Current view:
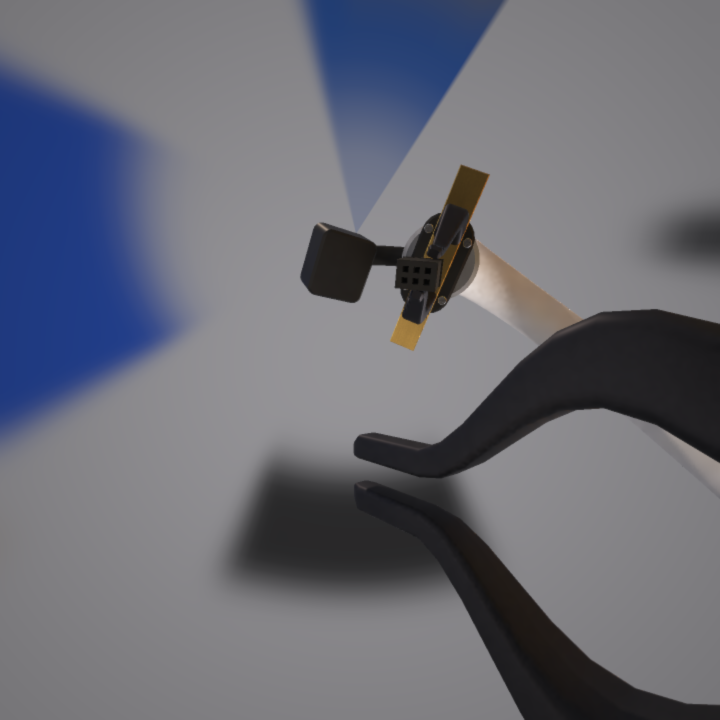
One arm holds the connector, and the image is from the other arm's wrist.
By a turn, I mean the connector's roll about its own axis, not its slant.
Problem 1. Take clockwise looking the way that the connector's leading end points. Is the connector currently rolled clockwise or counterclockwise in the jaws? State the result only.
Clockwise
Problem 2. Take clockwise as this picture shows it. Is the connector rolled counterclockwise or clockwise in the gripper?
Counterclockwise
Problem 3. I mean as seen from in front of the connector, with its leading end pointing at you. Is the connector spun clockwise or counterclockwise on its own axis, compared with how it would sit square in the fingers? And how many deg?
Counterclockwise, 16°
